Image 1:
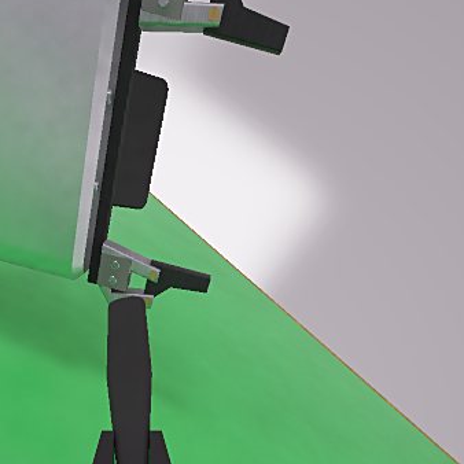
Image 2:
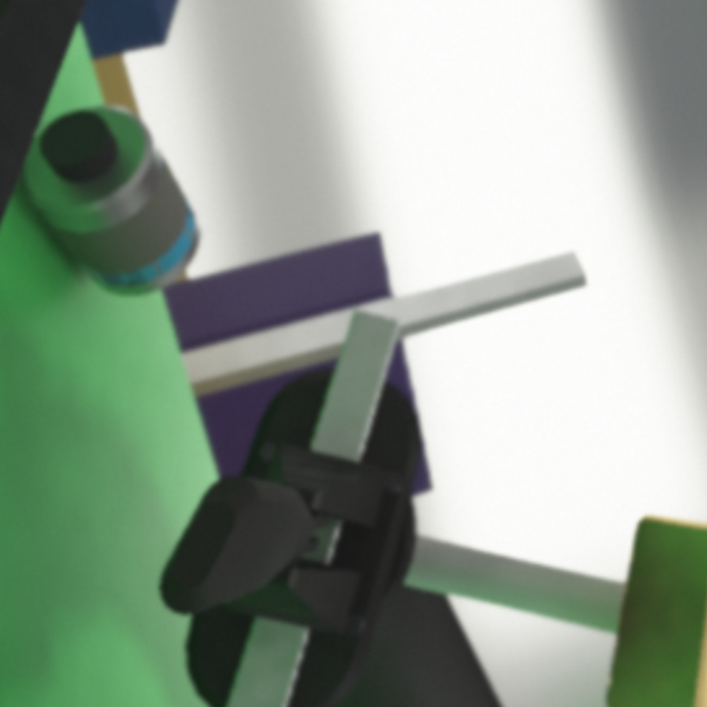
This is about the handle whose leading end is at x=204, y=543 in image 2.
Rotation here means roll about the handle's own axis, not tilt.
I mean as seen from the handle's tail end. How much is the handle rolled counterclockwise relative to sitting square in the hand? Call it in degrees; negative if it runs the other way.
+10
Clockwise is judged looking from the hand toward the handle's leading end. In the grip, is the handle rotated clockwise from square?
No
